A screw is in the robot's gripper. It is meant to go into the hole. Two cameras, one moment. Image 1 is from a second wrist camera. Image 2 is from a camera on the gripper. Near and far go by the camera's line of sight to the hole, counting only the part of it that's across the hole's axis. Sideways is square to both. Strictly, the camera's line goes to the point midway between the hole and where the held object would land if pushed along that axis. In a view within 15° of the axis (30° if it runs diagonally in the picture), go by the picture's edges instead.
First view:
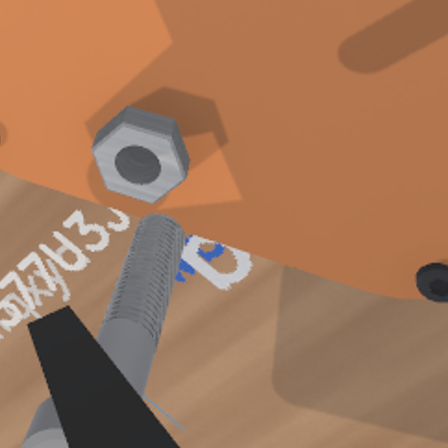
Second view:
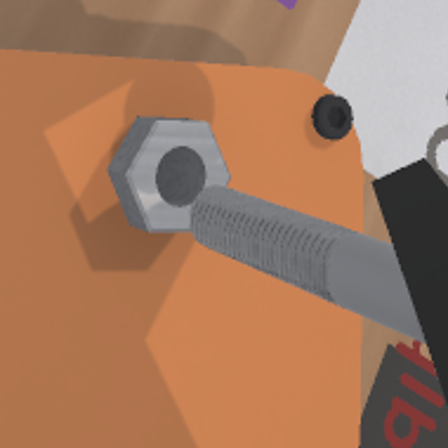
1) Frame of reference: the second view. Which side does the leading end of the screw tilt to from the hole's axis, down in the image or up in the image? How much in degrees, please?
2° up

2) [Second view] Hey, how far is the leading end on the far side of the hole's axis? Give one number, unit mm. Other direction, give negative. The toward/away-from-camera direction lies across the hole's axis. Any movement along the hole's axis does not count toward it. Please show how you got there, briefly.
The second view: leading end at x=213, y=215, hole at x=181, y=176
The first view: leading end at x=161, y=233, hole at x=137, y=165
Let g be the gap along the axis, d the offset away from the second view's camera, and s the offset downward in the second view
s ≈ 2.8 mm
In the second view it looks 3.9 mm out along the axis: 0.48 g + 0.88 d - 0.02 s = 3.9
In the first view it looks 7.2 mm out along the axis: 0.54 g - 0.17 d - 0.82 s = 7.2
Solving: g = 16.2 mm, d = -4.3 mm
Answer: -4.3

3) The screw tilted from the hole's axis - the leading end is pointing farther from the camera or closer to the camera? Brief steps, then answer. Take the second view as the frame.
Leading end at x=213, y=215
20 mm back along its center line: x=341, y=265
If it were straight, that would be at x=330, y=251
The difference has a component of 14.4 px farther from the camera
At about 9.98 px/mm, that's 14.4 / 9.98 = 1.4 mm
Its back end leans asin(1.4 / 20) = 4° that way, so its leading end points closer to the camera
Answer: Closer
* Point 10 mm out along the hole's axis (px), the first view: x=127, y=204
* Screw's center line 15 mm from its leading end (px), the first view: x=138, y=304
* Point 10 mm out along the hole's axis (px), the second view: x=224, y=187
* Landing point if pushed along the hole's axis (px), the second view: x=142, y=193
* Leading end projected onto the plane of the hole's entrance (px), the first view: x=174, y=164
